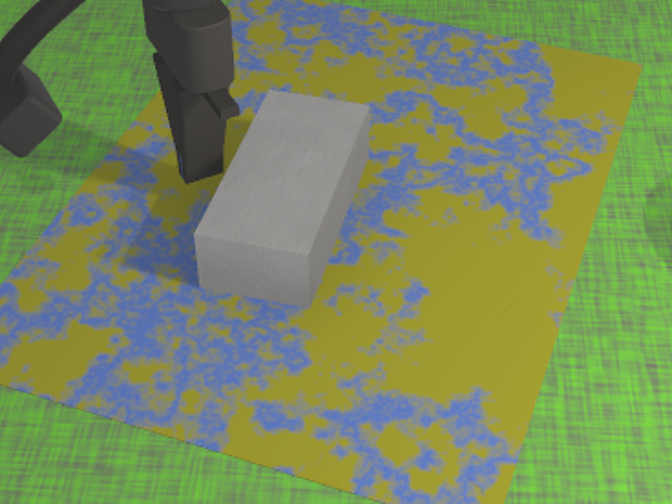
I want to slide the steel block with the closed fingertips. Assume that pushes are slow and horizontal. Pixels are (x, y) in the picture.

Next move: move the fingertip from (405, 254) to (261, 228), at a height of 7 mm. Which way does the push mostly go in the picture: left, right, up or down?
left

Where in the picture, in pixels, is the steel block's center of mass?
(288, 192)

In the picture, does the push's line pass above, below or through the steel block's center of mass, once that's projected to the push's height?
Below it

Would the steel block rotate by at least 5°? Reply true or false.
true
